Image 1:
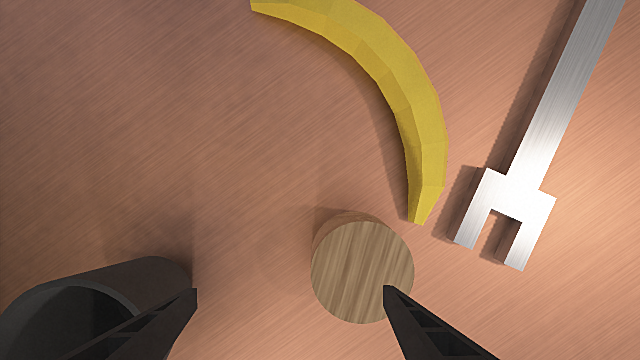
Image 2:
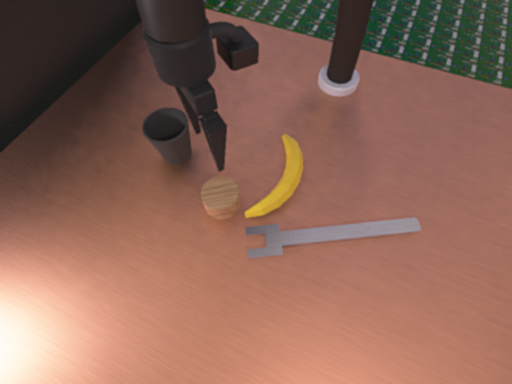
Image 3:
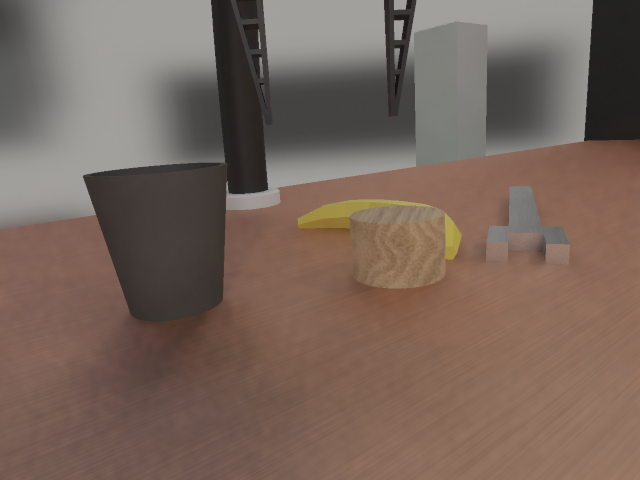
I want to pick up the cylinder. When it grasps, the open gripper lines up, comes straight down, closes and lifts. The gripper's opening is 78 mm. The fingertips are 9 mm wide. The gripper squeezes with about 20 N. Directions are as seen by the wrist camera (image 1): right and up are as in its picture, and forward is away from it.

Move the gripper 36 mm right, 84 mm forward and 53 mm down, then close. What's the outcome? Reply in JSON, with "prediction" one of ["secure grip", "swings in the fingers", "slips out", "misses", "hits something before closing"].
{"prediction": "misses"}

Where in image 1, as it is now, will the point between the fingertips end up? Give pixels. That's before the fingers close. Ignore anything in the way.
(355, 334)

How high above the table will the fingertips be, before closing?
25 mm
